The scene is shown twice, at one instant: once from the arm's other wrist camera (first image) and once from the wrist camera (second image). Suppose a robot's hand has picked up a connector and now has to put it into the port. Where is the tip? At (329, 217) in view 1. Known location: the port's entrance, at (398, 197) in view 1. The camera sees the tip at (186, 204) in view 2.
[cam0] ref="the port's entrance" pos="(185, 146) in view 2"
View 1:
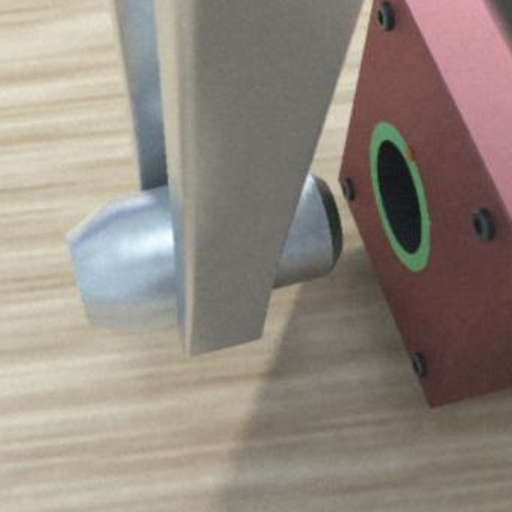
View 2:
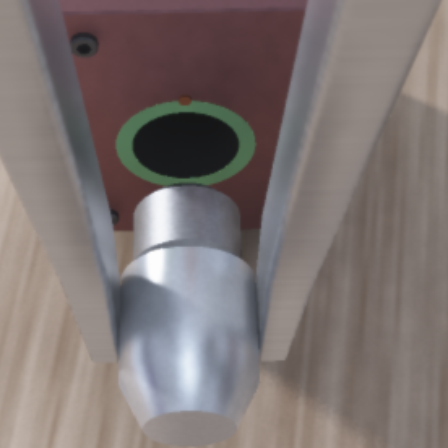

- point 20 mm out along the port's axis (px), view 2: (187, 254)
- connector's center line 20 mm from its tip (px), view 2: (188, 318)
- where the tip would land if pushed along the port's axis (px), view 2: (186, 149)
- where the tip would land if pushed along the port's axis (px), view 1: (397, 200)
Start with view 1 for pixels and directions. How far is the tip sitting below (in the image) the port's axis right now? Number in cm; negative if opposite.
0.04
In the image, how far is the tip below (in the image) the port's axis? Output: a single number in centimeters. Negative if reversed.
0.04
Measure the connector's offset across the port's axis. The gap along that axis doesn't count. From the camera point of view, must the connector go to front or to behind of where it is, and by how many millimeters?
To front, 0.7 mm
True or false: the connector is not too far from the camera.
False
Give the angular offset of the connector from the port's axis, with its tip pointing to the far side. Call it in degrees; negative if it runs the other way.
0
